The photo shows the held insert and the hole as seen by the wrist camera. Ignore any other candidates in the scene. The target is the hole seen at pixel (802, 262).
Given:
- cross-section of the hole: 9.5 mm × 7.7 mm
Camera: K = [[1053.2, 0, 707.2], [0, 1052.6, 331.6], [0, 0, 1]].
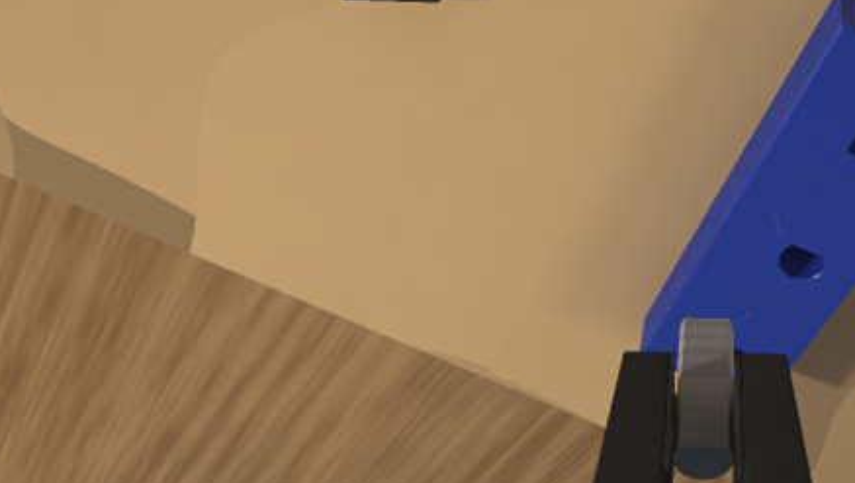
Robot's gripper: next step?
Tilt the held insert's rear end 3 degrees left and 5 degrees away from the camera, pivoting on its tip. Roll it 24 degrees clockwise, as seen from its rear end. Move the held insert 1.63 cm right and 2.26 cm away from the camera. Then guide it straight in.
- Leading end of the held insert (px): [706, 330]
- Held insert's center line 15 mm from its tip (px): [704, 395]
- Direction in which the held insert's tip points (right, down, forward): [0.02, -0.64, 0.77]
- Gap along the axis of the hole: 4.30 cm
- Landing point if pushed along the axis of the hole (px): [721, 167]
